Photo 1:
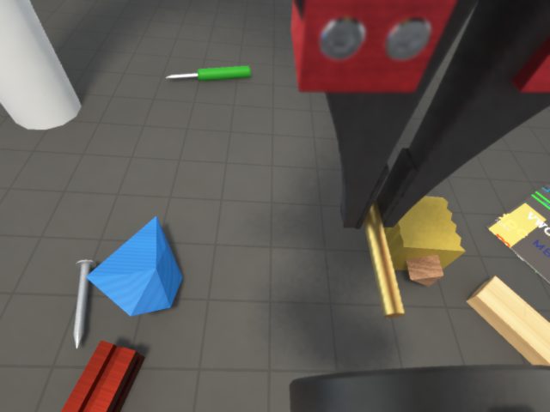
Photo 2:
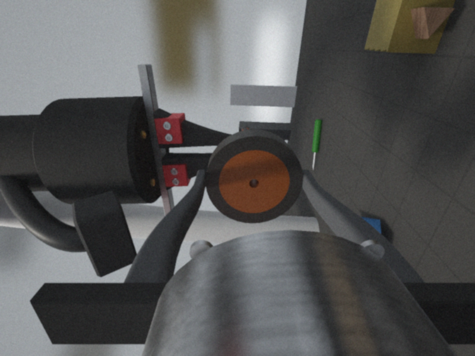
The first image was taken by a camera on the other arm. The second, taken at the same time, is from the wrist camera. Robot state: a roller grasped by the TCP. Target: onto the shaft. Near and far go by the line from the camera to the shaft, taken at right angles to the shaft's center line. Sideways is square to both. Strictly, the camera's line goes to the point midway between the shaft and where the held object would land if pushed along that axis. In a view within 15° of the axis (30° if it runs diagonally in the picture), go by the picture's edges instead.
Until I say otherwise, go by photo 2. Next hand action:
It's lined up and straight, so guide it straight on.
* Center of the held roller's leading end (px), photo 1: (408, 376)
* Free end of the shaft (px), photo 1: (394, 315)
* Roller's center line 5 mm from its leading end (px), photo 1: (414, 404)
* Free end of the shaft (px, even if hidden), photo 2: (250, 164)
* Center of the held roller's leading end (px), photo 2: (252, 172)
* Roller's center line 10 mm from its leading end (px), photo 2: (253, 180)
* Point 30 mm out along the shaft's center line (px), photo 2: (254, 187)
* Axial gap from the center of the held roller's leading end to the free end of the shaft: 12.5 mm
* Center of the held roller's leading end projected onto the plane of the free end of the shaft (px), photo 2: (251, 164)
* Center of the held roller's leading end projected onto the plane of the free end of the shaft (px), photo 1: (394, 315)
